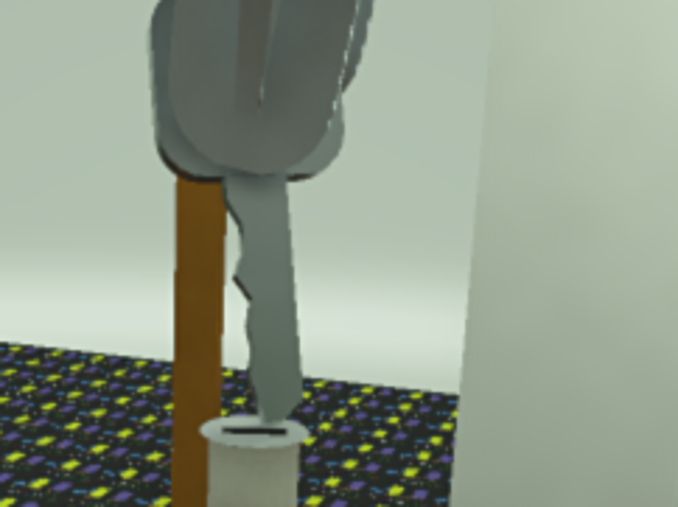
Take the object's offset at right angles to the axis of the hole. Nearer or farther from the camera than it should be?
farther
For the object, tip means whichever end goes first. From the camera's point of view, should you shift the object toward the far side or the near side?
The near side
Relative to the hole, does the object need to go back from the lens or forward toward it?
Forward toward the lens, 2.7 mm.
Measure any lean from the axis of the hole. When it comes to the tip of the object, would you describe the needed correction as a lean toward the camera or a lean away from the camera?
Away
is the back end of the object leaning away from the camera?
yes
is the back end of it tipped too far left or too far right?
left
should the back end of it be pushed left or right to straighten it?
right
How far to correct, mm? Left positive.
2.3 mm
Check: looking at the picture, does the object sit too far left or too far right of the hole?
Too far right
